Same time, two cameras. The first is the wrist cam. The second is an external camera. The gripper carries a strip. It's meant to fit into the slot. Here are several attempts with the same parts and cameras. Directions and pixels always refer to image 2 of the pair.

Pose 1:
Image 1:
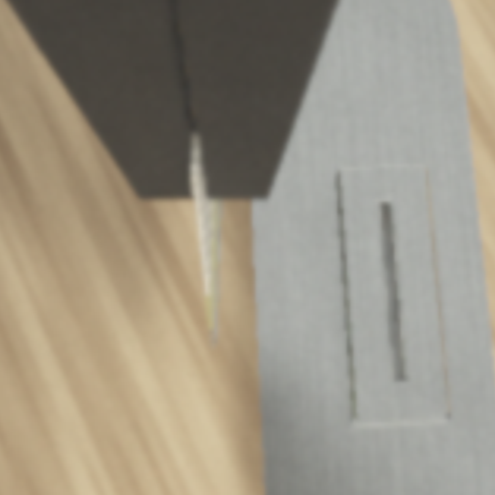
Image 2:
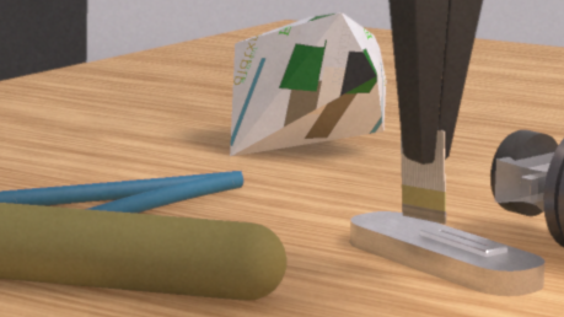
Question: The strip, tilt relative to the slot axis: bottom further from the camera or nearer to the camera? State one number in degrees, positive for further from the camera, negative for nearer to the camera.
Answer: -4

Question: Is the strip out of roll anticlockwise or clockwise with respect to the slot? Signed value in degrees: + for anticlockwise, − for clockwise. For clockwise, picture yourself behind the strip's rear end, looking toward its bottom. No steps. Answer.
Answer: -3

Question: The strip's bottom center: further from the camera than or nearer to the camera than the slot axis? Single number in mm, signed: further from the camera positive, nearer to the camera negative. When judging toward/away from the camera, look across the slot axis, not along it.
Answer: -13

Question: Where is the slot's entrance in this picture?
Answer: (463, 237)

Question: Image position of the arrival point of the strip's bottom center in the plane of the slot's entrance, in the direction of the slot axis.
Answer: (422, 246)

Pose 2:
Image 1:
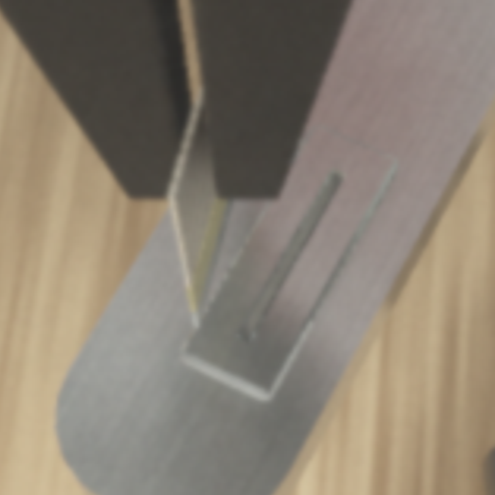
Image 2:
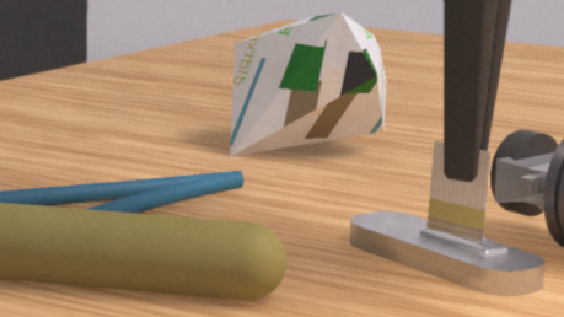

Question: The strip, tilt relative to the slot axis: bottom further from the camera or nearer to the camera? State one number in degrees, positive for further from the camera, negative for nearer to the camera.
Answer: -1

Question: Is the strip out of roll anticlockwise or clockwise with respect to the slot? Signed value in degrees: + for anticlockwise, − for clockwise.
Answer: 14

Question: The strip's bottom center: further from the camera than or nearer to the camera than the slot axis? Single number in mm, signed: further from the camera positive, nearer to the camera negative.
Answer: -6

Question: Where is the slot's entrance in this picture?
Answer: (463, 237)

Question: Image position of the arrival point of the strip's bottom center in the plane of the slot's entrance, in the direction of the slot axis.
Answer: (454, 242)

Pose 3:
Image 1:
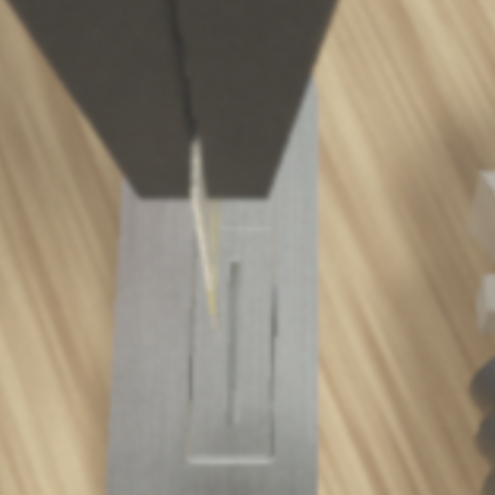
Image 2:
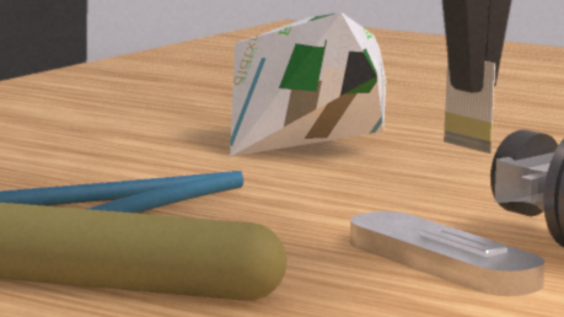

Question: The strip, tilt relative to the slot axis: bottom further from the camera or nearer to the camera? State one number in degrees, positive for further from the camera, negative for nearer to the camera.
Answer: 0

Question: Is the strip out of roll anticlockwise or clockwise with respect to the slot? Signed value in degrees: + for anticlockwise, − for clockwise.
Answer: 0

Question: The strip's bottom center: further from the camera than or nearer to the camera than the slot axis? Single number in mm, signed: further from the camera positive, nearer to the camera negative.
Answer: 0

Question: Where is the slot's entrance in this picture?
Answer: (463, 237)

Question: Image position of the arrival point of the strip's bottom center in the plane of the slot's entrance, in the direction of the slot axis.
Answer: (463, 237)

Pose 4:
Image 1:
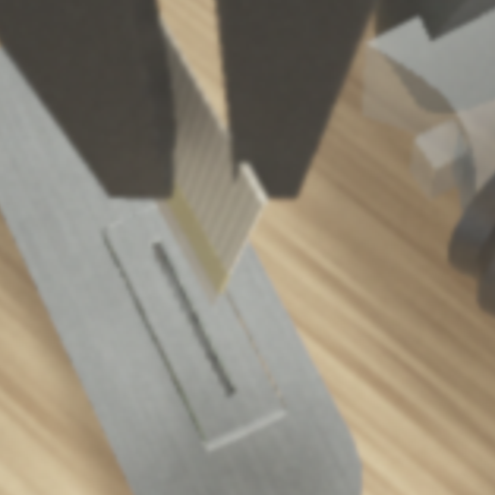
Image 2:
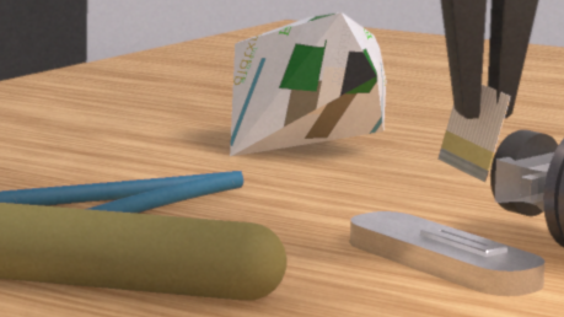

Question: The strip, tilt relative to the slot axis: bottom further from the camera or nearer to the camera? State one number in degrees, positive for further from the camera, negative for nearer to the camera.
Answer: 1

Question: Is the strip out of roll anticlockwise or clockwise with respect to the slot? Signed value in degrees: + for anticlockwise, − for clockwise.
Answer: 4

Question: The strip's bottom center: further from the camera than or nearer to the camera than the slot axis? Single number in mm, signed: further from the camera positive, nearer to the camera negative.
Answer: 1

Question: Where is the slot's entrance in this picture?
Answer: (463, 237)

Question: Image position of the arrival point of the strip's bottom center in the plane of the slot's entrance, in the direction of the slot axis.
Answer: (458, 236)

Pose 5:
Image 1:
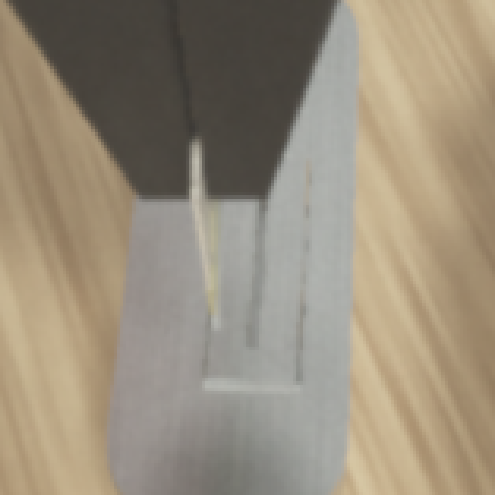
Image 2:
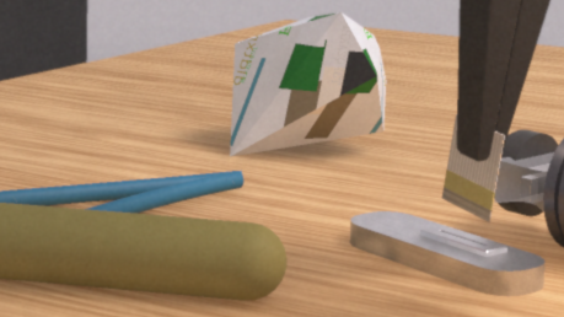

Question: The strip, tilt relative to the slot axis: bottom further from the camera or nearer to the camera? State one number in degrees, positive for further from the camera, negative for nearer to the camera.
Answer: 7

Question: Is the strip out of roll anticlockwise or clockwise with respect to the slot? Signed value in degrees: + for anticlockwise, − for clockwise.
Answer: 2

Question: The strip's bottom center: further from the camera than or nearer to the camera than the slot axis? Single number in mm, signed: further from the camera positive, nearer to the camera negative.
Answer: -5

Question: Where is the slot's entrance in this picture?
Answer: (463, 237)

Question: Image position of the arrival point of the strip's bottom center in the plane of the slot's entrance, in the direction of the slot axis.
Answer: (463, 242)
